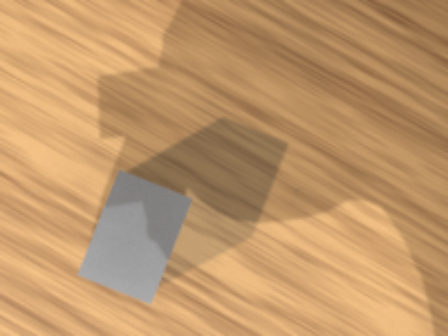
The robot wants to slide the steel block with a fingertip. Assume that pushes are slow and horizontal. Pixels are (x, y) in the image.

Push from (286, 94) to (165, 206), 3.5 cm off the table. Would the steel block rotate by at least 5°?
No.
